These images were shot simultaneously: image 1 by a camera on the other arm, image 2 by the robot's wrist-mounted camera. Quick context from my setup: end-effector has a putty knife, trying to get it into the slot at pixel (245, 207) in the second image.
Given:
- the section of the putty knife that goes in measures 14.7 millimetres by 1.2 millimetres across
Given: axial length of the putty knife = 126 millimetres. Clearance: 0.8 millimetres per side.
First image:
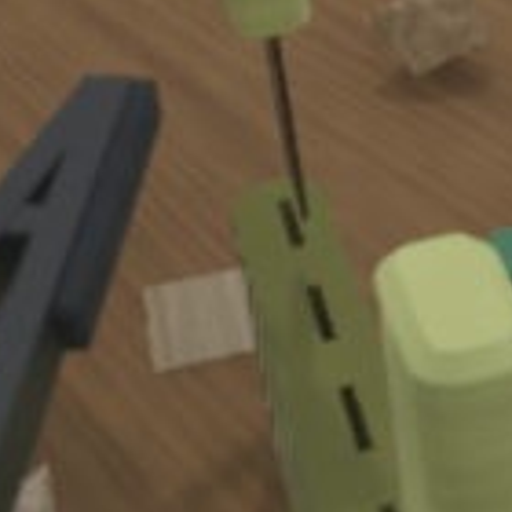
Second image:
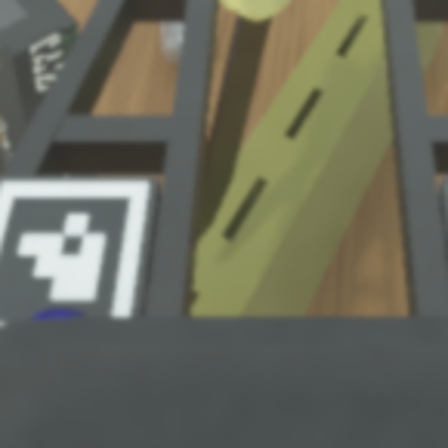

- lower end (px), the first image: (300, 209)
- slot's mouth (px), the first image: (320, 312)
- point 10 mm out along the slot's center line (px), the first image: (314, 268)
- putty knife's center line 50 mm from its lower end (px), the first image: (268, 21)
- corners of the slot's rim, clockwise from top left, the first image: (304, 287), (319, 283), (337, 338), (322, 342)
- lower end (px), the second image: (204, 232)
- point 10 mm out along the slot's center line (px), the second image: (246, 180)
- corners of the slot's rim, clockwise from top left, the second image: (258, 176), (268, 181), (231, 242), (220, 236)
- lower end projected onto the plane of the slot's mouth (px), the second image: (204, 266)
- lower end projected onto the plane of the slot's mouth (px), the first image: (308, 261)
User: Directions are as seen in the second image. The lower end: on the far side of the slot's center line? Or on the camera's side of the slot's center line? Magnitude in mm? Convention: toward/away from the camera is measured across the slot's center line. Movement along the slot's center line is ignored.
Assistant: camera's side, 12.7 mm
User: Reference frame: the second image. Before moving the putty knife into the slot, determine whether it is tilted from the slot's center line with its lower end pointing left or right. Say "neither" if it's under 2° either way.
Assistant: left
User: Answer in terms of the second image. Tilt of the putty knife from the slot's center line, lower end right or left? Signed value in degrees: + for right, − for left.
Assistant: -10
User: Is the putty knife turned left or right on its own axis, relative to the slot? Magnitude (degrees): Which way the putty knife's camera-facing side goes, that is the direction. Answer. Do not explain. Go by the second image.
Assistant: 0°
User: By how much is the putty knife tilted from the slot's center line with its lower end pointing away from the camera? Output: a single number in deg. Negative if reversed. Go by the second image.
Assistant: -13
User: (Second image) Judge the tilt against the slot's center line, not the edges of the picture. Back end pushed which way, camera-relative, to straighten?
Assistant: Toward the camera.
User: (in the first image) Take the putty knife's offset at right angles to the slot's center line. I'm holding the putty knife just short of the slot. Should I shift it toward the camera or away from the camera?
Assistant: I should shift it toward the camera.
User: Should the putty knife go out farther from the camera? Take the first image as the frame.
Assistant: No
